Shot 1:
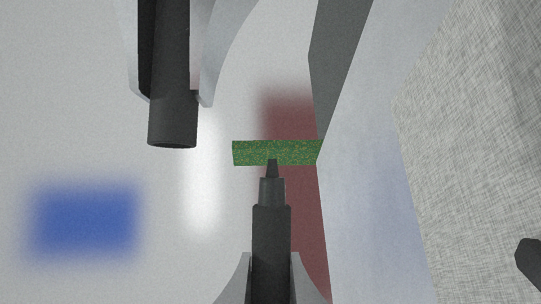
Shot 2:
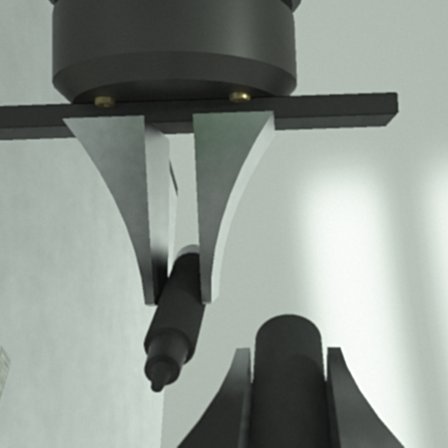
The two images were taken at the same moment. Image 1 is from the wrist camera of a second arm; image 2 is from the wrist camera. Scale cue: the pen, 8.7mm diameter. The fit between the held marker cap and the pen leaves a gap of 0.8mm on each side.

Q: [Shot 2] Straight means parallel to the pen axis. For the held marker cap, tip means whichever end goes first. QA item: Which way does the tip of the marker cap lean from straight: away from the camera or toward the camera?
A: The tip leans 5° toward the camera.
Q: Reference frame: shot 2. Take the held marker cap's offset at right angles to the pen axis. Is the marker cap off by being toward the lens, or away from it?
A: Toward the lens, 17.2 mm.
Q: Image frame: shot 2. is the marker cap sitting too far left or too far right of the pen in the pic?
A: too far right
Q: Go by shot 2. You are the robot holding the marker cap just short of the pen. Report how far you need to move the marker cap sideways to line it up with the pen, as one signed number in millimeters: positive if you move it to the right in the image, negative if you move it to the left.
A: -24.5 mm
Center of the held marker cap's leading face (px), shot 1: (172, 145)
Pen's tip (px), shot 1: (272, 158)
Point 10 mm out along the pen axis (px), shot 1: (273, 126)
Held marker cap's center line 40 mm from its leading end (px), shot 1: (180, 7)
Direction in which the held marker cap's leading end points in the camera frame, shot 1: [-0.03, 0.99, -0.12]
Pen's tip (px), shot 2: (156, 387)
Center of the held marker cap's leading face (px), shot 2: (288, 340)
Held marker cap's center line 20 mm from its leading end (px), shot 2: (289, 419)
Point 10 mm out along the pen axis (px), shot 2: (146, 421)
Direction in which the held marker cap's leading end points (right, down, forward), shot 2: [-0.01, -0.40, 0.92]
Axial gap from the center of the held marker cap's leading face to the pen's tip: 3.0 mm
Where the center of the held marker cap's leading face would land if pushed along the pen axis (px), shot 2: (288, 331)
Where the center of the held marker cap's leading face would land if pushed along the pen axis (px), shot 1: (171, 156)
